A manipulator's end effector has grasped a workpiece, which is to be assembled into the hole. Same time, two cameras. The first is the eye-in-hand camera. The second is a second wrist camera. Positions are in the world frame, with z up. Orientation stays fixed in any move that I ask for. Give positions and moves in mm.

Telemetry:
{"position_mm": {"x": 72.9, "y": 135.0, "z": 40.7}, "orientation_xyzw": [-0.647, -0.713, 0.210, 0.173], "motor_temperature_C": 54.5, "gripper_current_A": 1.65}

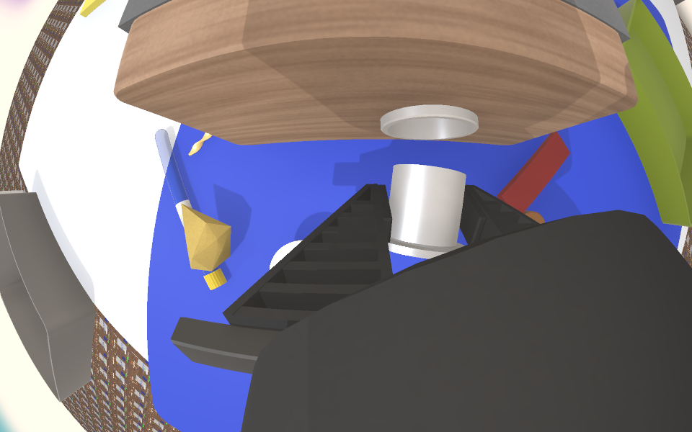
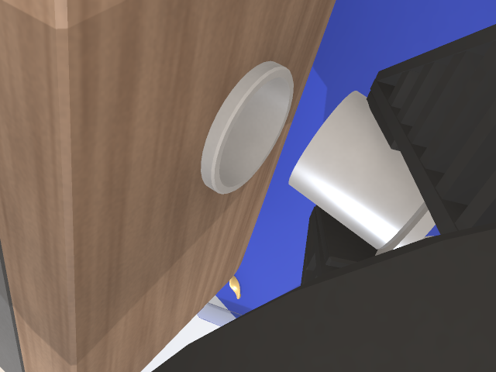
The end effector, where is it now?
{"x": 72.9, "y": 135.0, "z": 40.7}
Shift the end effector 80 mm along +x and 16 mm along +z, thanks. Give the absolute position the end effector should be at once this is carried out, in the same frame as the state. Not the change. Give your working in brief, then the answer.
Now at {"x": 72.9, "y": 135.0, "z": 40.7}
Move by {"x": 80.0, "y": 0.0, "z": 16.0}
x: 72.9 + 80.0 = 152.9
y: 135.0 + 0.0 = 135.0
z: 40.7 + 16.0 = 56.7
Answer: {"x": 152.9, "y": 135.0, "z": 56.7}
